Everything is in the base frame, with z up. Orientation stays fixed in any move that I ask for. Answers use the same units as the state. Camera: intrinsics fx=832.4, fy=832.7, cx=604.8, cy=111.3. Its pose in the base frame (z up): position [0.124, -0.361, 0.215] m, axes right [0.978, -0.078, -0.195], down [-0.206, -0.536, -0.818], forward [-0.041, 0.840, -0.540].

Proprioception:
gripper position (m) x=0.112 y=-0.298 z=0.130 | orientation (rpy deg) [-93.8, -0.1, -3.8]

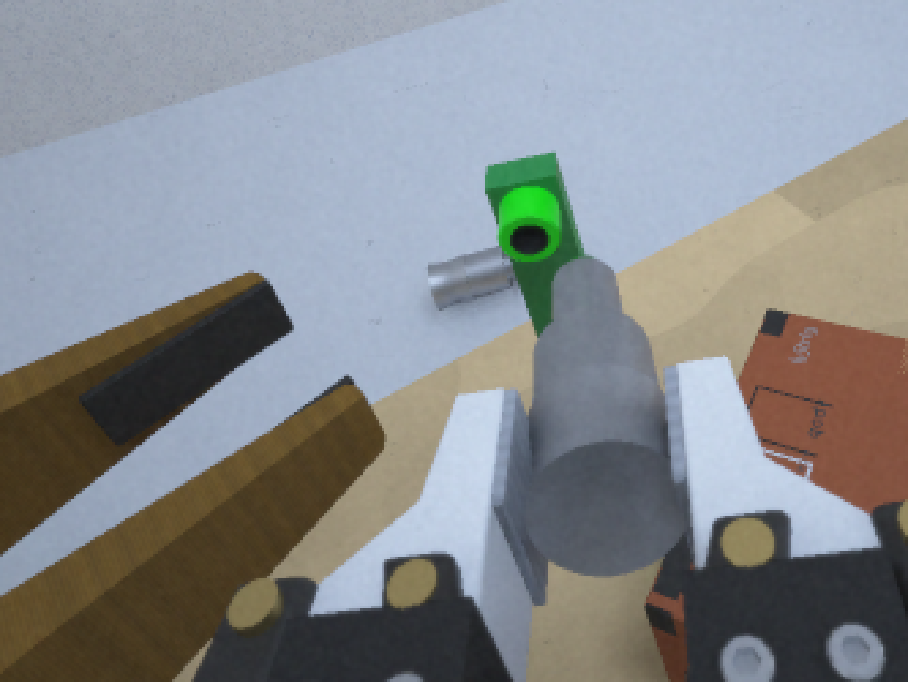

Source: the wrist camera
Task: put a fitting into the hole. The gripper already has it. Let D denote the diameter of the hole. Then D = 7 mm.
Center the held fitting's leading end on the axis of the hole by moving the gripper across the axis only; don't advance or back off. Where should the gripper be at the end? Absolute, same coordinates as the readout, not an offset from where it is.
x=0.103 y=-0.298 z=0.130

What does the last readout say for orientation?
[-93.8, -0.1, -3.8]
